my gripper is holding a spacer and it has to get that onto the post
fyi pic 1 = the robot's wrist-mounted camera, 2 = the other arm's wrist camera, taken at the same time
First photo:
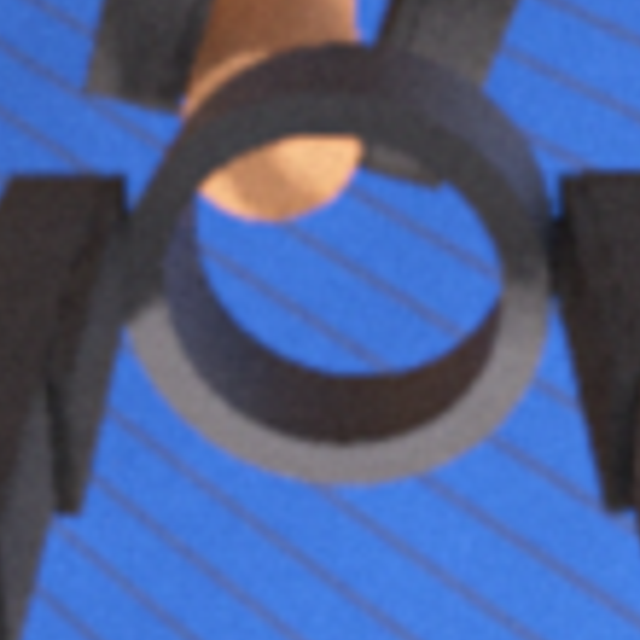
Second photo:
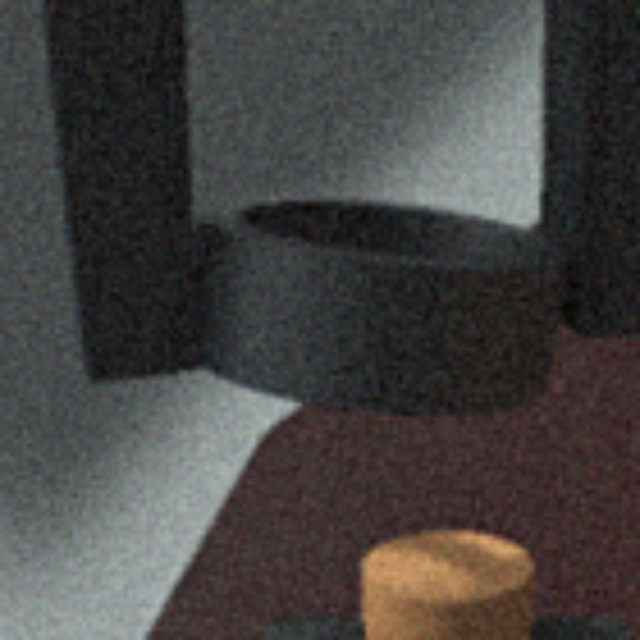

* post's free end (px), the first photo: (269, 138)
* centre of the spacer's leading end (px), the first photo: (352, 232)
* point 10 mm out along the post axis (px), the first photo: (265, 180)
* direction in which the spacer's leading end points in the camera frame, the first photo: [0.13, -0.32, 0.94]
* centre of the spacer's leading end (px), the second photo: (368, 362)
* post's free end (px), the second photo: (447, 564)
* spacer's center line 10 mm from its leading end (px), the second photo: (381, 251)
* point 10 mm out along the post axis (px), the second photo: (447, 464)
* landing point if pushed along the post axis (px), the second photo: (372, 572)
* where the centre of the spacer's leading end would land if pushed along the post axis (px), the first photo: (351, 141)
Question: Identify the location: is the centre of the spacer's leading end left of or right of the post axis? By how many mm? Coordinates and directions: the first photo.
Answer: 7 mm right
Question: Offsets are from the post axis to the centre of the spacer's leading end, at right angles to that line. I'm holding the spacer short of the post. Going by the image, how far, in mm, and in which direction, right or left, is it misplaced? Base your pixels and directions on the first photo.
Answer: 7 mm, right
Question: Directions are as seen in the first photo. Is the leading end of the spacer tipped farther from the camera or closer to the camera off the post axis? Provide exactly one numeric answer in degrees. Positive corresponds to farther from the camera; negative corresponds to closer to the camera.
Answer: -1
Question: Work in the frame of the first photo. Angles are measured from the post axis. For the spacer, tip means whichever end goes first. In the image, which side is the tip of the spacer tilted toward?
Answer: Right
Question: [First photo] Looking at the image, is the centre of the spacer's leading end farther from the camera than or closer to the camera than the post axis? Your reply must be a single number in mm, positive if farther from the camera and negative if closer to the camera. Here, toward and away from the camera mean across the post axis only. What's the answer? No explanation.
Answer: 0
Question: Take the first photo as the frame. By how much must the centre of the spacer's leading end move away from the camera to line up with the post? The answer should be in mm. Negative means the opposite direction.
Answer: 0
